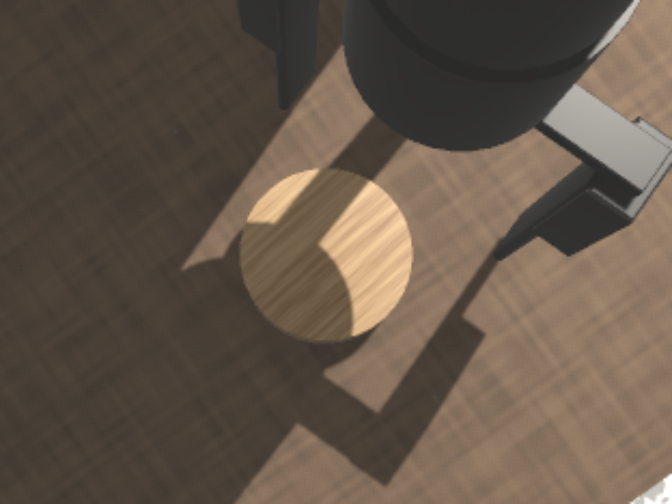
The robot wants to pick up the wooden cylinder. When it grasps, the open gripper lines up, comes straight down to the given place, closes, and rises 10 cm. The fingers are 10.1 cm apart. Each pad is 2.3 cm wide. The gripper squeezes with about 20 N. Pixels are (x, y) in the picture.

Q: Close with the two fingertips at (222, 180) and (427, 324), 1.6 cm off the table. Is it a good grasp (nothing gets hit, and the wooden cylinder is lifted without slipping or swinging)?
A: Yes
